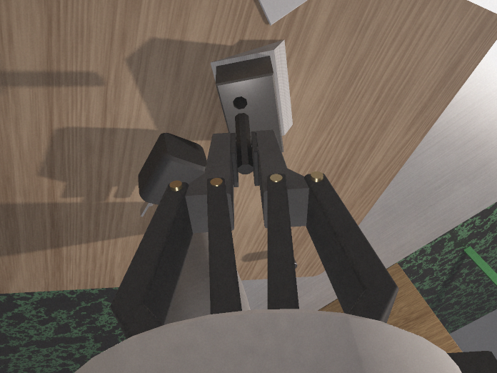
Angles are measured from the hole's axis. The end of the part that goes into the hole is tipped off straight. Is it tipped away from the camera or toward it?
toward

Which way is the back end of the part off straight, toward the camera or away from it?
Away from the camera, by 8.6°.

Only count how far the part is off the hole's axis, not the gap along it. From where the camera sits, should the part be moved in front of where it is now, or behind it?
in front

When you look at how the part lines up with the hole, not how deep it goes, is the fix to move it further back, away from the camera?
No
